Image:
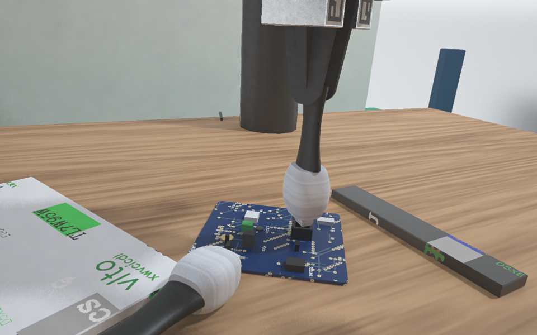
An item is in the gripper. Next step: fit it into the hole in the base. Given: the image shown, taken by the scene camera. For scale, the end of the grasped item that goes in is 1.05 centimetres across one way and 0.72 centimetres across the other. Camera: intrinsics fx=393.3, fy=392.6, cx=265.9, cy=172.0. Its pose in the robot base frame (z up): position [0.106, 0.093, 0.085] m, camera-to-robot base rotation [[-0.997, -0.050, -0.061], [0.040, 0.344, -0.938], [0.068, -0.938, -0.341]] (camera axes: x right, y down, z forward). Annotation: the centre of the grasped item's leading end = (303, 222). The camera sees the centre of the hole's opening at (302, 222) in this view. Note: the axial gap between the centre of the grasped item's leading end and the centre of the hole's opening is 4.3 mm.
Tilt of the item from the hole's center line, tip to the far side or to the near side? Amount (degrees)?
0°

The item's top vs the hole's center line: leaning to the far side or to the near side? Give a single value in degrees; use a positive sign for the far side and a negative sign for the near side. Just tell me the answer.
0

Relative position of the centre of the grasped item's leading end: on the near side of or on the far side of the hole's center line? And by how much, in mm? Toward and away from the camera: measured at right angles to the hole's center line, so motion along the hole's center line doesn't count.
Near side, 9 mm

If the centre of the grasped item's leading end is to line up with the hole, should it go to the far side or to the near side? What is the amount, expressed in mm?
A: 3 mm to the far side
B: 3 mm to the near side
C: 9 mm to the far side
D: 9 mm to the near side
C

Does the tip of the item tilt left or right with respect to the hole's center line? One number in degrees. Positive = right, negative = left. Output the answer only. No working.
1

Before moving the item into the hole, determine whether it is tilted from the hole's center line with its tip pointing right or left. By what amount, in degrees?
Right, 1°

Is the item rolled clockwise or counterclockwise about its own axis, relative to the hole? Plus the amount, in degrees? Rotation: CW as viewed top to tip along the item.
Counterclockwise, 29°

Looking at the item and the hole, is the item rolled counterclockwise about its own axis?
Yes

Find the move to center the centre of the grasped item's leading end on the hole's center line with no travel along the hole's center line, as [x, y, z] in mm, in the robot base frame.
[-1.2, -8.6, 0.0]

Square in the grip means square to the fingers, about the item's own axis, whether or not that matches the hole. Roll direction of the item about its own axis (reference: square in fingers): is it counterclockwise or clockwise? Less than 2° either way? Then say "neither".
Clockwise

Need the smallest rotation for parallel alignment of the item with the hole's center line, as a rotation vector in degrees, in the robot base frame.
[0, -1, 0]

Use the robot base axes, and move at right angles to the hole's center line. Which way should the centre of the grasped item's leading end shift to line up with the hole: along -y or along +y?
-y

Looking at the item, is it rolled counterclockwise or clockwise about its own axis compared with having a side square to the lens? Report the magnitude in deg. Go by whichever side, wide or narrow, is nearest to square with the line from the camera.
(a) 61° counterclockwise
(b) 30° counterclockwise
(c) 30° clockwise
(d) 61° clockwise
b

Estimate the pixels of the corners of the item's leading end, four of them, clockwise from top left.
(295, 220), (304, 219), (310, 225), (302, 226)

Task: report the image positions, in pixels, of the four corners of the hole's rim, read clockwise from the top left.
(296, 217), (309, 219), (309, 228), (295, 226)

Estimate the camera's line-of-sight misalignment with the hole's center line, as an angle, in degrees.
63°

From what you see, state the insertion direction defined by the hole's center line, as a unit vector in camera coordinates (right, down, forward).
[-0.07, 0.94, 0.34]

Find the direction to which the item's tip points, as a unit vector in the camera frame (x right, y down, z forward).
[-0.04, 0.94, 0.34]

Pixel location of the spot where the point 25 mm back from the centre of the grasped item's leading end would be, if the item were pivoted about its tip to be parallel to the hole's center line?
(307, 182)

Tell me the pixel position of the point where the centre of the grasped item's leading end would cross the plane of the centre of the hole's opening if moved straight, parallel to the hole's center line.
(302, 229)
